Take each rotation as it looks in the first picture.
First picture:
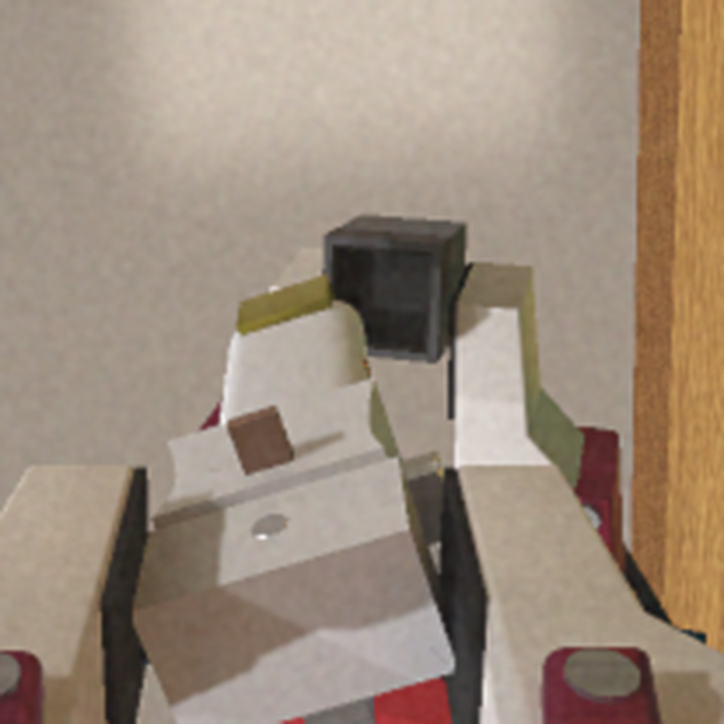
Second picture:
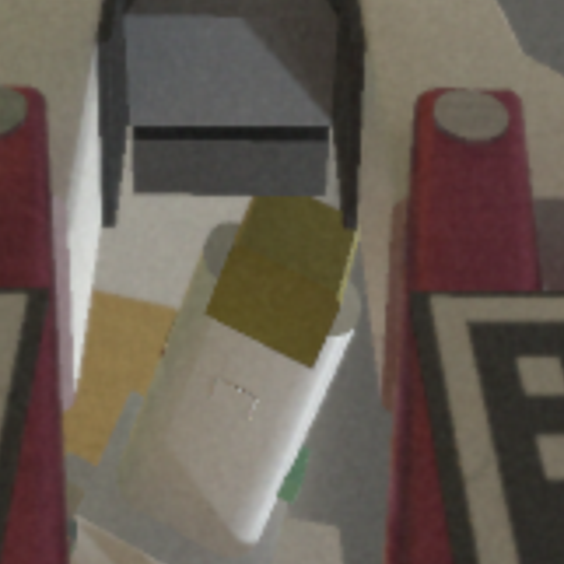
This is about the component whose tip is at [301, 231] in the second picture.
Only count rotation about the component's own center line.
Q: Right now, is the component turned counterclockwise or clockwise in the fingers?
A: counterclockwise

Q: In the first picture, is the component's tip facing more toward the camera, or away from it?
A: away
